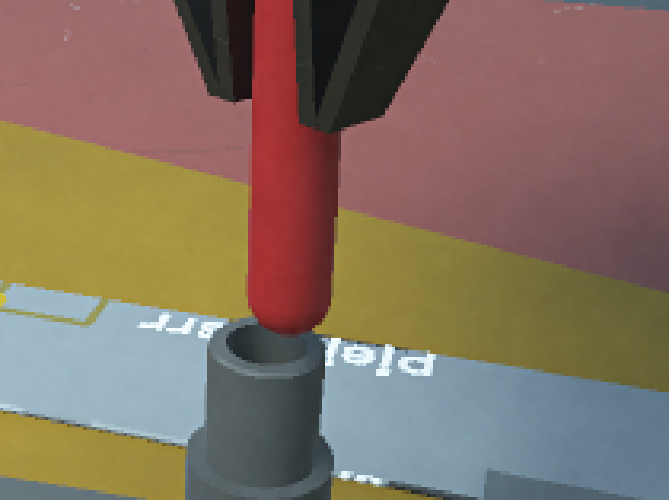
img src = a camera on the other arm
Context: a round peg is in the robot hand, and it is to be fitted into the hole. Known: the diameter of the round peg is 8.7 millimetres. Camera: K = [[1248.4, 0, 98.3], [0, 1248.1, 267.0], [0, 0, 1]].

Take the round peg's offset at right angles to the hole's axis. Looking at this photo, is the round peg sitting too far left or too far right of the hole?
It's sitting too far right.
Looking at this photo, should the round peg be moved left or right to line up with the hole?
It should be moved left.
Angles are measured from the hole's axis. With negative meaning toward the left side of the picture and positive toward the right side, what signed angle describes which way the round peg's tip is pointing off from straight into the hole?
+1.7°
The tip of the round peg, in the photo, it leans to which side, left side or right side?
right
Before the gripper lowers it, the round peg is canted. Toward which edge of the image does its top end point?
Left
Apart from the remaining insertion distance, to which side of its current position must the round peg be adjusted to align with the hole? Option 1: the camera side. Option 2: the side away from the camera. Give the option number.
2
